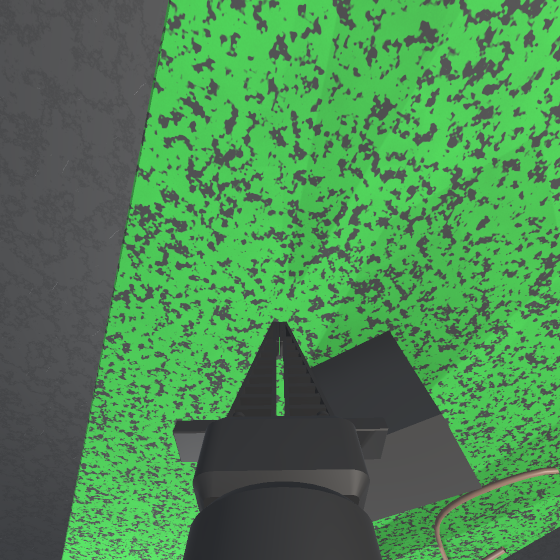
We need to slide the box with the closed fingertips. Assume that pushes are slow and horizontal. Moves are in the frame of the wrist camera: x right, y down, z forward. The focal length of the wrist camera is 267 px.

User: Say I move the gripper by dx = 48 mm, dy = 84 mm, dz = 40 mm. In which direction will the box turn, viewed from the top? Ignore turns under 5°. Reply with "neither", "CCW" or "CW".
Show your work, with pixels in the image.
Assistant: The push goes from (279, 328) to (335, 416).
In the image, it goes mostly down.
The center of mass is at (380, 421). Projected to the push's height, it's at (373, 403).
The push's line passes left of the center of mass.
Pushing down, left of the center of mass, turns it counterclockwise.
Answer: CCW

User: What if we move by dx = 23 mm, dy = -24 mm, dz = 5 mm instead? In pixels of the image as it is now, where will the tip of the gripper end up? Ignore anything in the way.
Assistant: (311, 294)

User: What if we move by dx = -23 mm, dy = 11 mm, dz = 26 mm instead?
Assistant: (251, 336)
